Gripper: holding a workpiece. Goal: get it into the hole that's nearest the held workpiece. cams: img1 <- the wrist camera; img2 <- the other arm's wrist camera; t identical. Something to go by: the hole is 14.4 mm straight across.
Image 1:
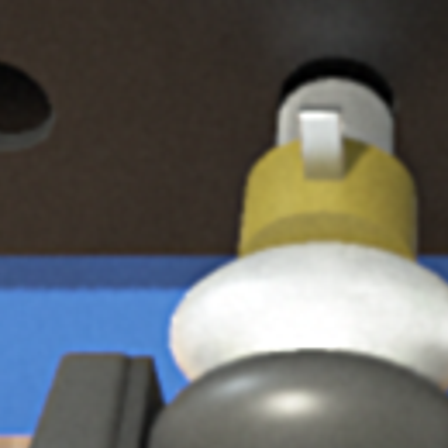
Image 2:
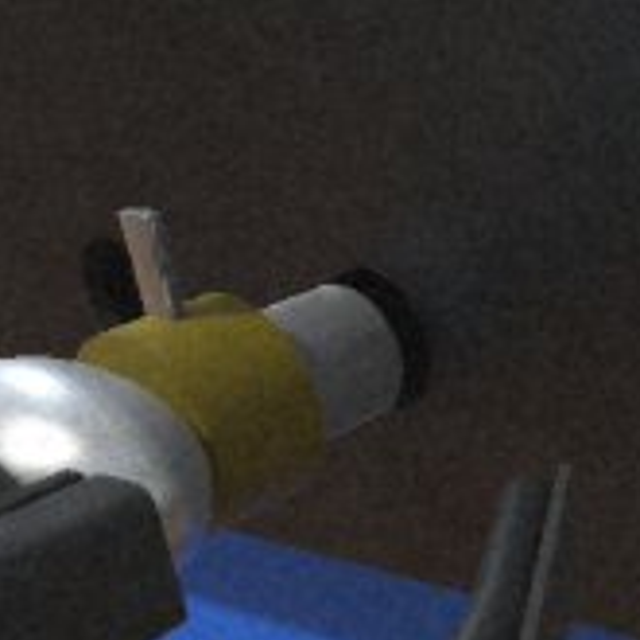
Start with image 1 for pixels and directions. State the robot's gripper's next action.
It's lined up and straight, so slide it straight in.
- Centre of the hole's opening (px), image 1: (337, 105)
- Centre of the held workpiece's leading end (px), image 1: (335, 121)
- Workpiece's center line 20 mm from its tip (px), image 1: (329, 241)
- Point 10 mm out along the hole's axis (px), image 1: (334, 161)
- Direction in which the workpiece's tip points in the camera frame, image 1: [0.00, -0.80, 0.60]
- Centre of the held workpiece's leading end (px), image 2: (355, 349)
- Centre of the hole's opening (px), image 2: (376, 339)
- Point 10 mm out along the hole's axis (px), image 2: (300, 372)
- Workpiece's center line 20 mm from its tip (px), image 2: (191, 420)
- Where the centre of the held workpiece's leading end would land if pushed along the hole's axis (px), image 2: (376, 340)
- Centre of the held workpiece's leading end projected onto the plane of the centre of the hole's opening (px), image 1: (336, 105)

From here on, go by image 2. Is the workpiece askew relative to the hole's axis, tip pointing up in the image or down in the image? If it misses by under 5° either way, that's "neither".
neither
